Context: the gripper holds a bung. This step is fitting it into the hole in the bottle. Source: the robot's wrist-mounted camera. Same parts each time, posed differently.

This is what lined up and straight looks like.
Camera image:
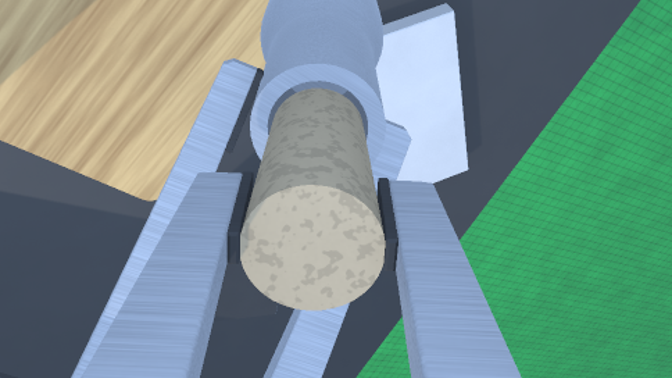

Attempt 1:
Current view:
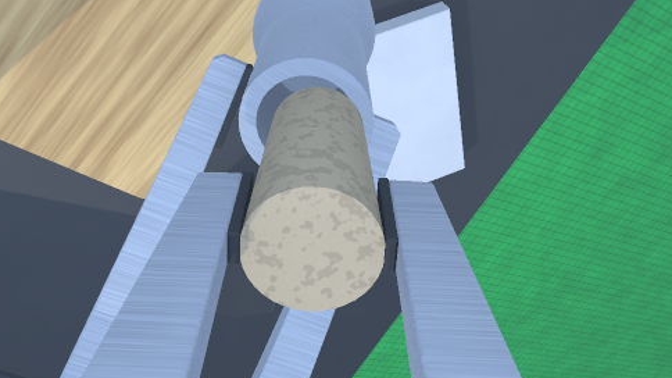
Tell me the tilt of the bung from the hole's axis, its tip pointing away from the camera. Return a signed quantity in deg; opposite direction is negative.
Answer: -1
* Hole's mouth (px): x=306, y=123

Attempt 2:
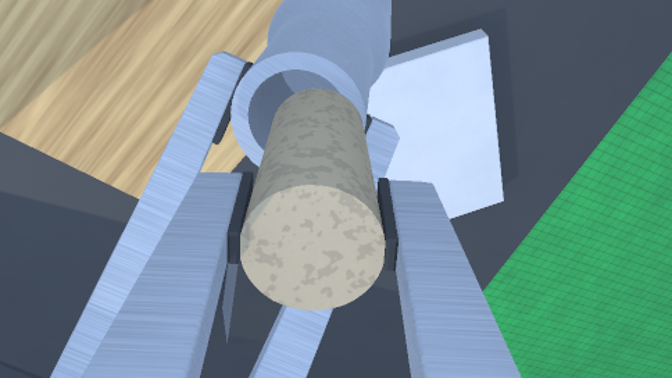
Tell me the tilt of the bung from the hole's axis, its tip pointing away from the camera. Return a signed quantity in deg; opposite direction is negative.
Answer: -1
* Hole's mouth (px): x=297, y=118

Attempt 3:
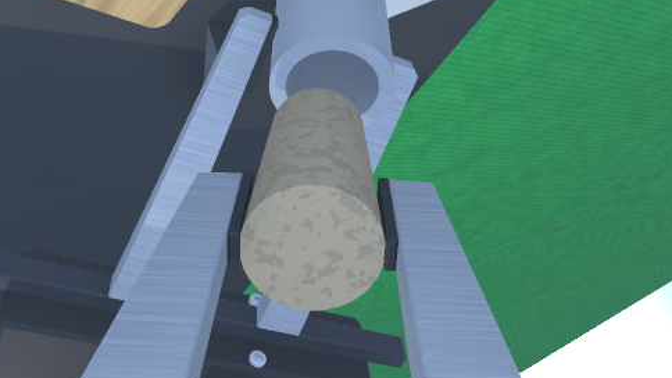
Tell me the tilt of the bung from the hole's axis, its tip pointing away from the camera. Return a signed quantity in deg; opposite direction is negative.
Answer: 20
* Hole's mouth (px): x=332, y=88
